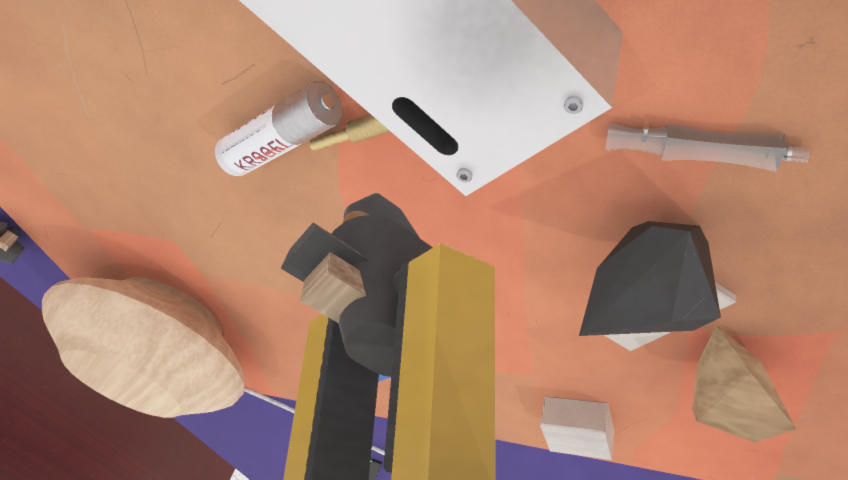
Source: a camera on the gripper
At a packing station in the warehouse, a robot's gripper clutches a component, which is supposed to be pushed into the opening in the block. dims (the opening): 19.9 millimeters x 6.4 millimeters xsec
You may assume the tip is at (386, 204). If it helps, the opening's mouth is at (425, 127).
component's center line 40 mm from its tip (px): (384, 329)
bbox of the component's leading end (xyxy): [370, 192, 402, 216]
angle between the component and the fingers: 27°
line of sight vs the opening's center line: 42°
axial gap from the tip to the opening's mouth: 25.2 mm
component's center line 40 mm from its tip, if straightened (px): (312, 363)
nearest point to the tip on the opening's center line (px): (392, 199)
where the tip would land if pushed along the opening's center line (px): (419, 133)
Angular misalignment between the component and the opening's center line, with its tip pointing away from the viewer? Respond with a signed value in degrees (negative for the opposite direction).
22
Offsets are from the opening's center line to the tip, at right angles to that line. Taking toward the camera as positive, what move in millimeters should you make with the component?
2.5 mm
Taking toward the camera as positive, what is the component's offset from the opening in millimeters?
-2.5 mm
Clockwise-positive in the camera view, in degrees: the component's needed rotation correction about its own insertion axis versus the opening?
2°
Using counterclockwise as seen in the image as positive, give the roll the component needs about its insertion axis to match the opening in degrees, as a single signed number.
-2
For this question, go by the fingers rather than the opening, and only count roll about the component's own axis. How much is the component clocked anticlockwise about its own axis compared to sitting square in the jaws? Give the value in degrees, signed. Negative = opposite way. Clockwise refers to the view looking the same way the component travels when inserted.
-1
